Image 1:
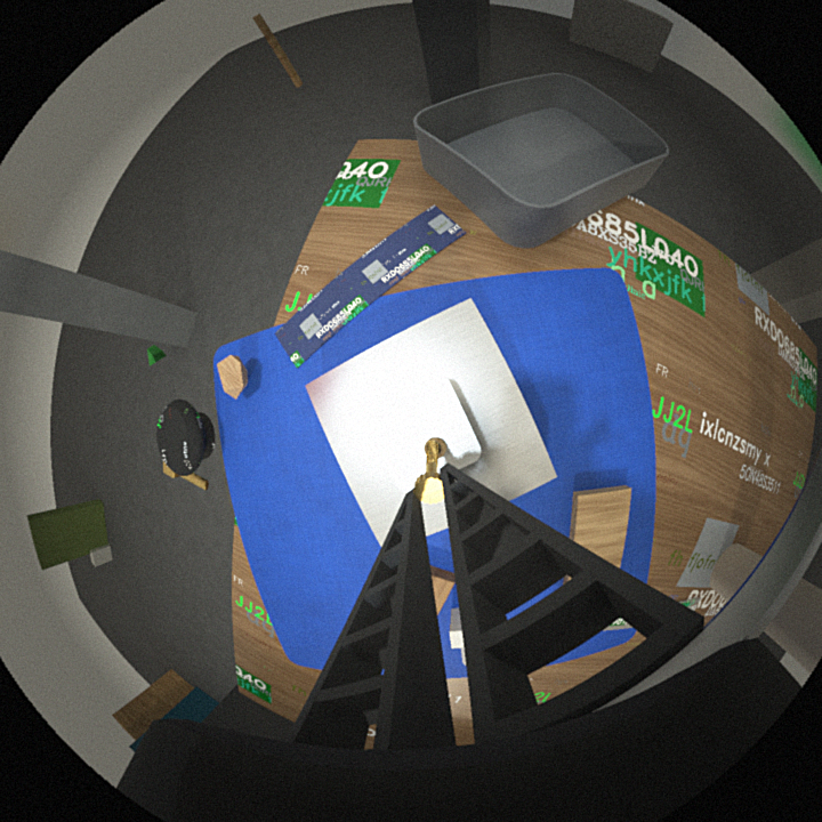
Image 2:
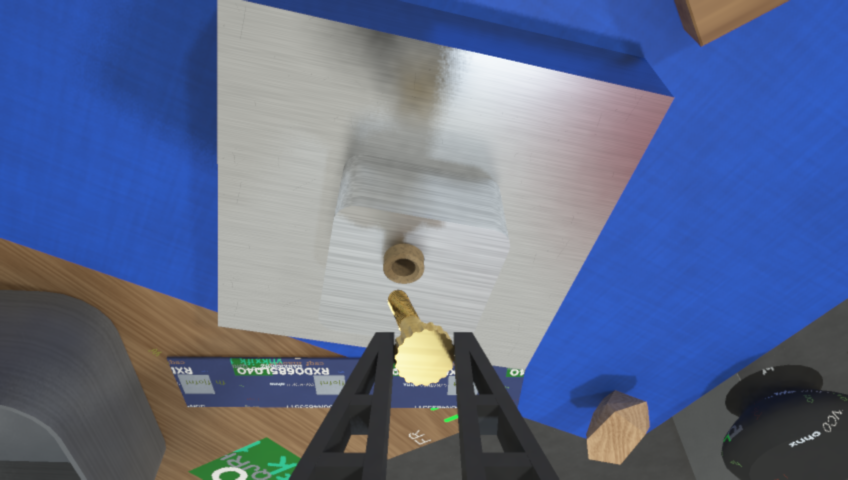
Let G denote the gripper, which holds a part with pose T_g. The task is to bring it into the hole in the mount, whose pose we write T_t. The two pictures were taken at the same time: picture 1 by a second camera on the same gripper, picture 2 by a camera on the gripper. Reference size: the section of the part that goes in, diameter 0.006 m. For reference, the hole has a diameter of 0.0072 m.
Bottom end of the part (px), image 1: [432, 445]
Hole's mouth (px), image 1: [434, 448]
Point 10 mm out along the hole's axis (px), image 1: [433, 451]
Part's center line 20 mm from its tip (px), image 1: [431, 468]
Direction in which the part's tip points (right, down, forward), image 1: [0.08, -0.44, 0.90]
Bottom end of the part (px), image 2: [397, 298]
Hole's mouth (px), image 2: [403, 270]
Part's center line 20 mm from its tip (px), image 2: [411, 328]
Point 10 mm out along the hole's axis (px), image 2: [402, 294]
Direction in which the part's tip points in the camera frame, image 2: [-0.23, -0.29, 0.93]
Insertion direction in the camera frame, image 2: [0.00, -0.64, 0.77]
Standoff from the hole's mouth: 9 mm
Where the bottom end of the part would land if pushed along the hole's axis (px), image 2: [398, 276]
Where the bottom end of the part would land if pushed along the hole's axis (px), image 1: [433, 443]

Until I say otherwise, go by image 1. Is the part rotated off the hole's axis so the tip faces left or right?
Left

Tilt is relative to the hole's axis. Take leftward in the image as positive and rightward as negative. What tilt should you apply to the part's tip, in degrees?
-4°

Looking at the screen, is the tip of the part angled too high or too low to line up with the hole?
Too high

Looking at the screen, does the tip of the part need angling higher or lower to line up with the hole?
Lower

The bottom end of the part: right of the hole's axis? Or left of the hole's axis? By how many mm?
0 mm

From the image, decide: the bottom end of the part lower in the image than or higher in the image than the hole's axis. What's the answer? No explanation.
Higher

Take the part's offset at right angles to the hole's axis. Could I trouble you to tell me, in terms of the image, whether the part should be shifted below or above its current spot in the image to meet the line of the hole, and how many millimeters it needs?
Below, 3 mm

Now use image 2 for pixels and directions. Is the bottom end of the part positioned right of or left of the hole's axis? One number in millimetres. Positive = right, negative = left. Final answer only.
-1

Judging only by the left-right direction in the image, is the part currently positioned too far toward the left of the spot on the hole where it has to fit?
Yes

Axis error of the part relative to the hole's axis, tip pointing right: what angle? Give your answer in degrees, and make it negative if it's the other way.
-12

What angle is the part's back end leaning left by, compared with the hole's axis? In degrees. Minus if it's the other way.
-12
